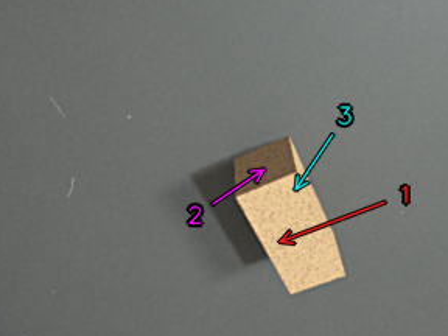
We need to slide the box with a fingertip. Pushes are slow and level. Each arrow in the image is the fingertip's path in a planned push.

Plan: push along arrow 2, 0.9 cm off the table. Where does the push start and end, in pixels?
From [212, 203] to [263, 169]

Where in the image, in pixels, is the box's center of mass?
[289, 217]

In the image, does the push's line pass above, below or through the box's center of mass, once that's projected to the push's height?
Above it

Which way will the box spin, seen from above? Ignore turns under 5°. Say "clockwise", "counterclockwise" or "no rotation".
clockwise
